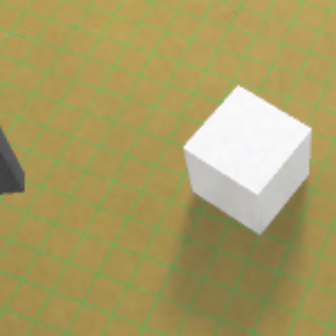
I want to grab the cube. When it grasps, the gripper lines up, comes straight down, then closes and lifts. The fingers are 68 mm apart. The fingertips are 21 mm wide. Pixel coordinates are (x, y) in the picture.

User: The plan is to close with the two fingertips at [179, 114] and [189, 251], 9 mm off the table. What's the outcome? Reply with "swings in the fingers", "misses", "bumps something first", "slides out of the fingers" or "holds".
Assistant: slides out of the fingers
